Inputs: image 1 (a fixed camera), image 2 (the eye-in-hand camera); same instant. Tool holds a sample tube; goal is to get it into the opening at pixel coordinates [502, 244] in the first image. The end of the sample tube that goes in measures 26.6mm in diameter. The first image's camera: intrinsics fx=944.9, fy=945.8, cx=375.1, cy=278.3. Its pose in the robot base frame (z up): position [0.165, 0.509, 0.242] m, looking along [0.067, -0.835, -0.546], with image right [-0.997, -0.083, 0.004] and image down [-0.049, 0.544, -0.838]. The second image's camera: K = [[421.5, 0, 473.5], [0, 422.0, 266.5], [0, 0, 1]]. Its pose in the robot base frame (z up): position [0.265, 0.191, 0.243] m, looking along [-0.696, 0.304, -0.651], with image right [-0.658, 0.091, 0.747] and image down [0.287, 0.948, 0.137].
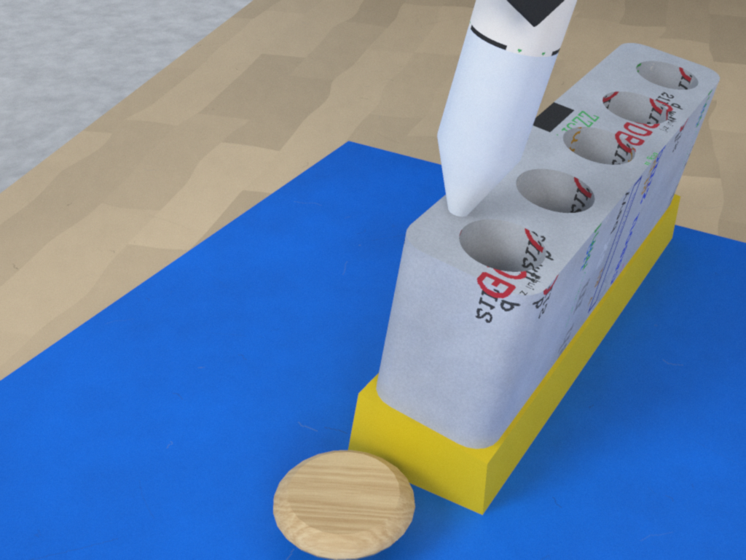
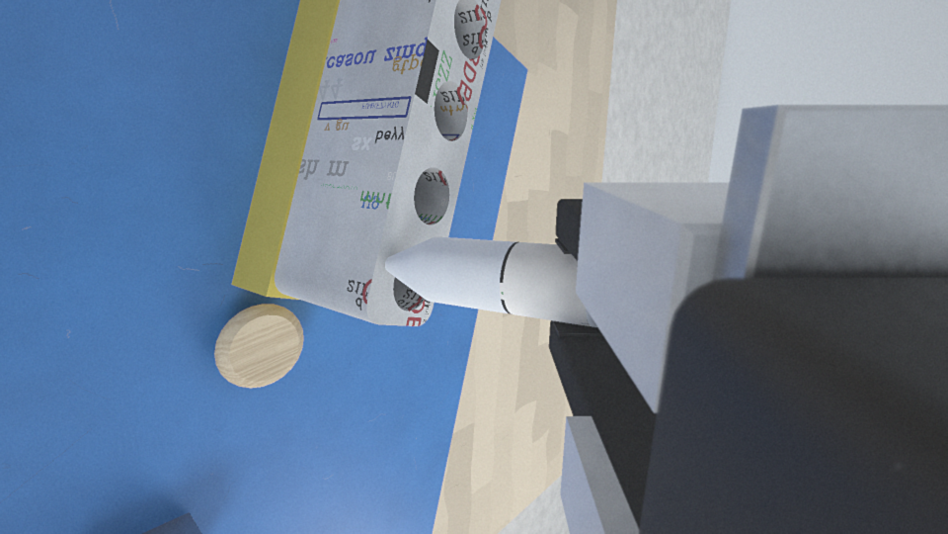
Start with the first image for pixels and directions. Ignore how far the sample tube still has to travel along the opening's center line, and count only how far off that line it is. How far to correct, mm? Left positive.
-16.0 mm

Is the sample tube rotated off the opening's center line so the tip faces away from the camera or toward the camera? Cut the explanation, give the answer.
toward

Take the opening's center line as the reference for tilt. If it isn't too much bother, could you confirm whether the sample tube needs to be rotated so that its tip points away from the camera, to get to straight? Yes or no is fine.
Yes

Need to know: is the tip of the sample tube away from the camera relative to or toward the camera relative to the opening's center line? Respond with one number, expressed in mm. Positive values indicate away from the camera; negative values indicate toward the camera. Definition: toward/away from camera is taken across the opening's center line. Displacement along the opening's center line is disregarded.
12.0

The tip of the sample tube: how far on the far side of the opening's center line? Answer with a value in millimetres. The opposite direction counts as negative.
12.0

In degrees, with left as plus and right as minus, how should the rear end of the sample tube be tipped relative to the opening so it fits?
+4°
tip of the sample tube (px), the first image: (458, 210)
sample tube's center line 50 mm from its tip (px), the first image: (504, 66)
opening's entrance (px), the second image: (413, 282)
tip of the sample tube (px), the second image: (390, 264)
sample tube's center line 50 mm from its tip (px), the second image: (492, 275)
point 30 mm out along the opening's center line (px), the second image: (465, 295)
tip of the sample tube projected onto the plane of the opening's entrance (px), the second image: (389, 264)
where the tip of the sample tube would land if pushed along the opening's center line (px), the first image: (457, 212)
